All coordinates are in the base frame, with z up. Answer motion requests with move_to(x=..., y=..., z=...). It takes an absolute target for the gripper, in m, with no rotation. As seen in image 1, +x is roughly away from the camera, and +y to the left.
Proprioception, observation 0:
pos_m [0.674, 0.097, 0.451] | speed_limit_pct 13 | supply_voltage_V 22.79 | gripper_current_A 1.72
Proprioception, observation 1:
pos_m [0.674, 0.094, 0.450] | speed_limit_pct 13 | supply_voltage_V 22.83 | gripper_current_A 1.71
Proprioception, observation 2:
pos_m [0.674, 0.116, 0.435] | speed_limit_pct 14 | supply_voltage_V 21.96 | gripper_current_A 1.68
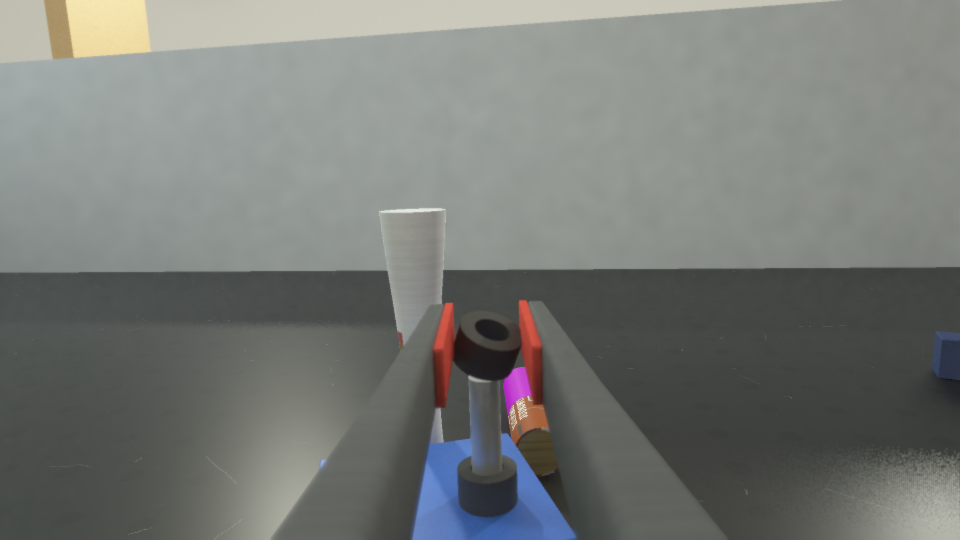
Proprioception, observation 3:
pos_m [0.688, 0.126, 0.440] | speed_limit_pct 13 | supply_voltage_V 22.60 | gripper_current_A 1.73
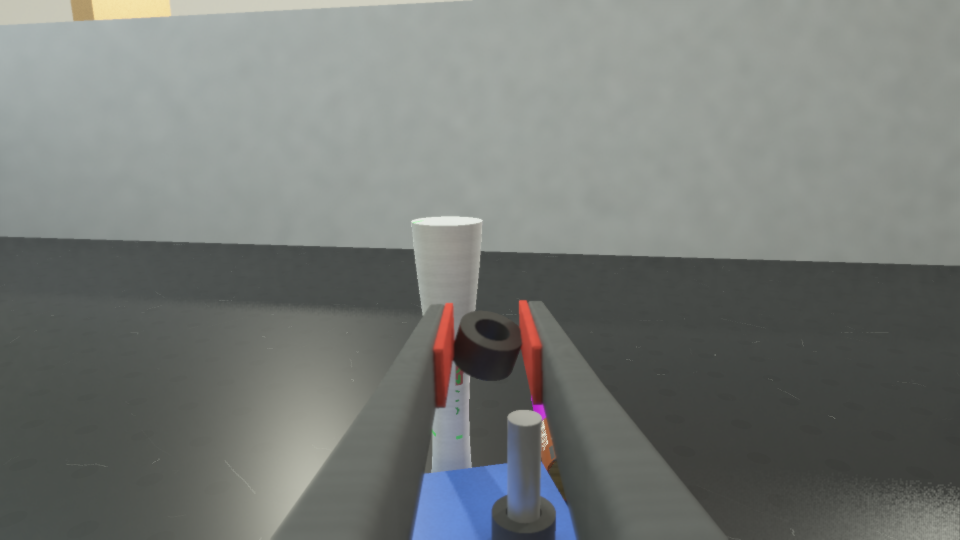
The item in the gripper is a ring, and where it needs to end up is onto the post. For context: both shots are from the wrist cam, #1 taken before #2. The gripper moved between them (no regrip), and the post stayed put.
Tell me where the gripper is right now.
[0.688, 0.126, 0.440]
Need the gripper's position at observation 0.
[0.674, 0.097, 0.451]
